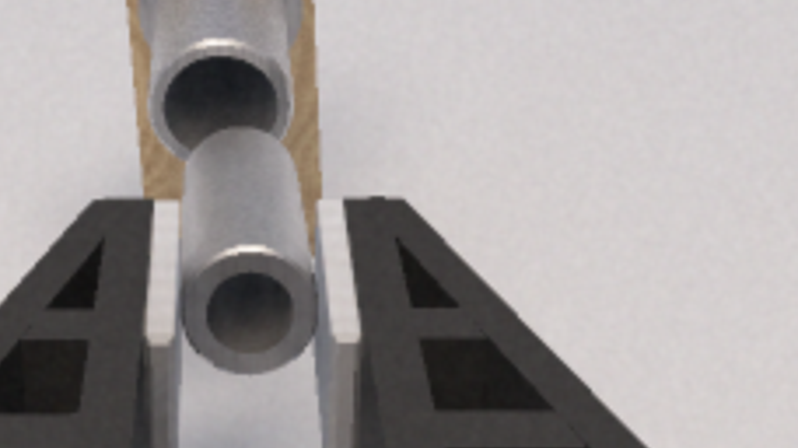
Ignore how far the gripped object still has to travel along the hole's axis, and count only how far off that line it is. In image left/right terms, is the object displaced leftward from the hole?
No
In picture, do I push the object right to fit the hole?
No
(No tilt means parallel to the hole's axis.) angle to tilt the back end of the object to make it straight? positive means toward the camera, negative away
-9°
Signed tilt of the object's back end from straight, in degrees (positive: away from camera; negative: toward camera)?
-9°
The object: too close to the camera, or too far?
Too far
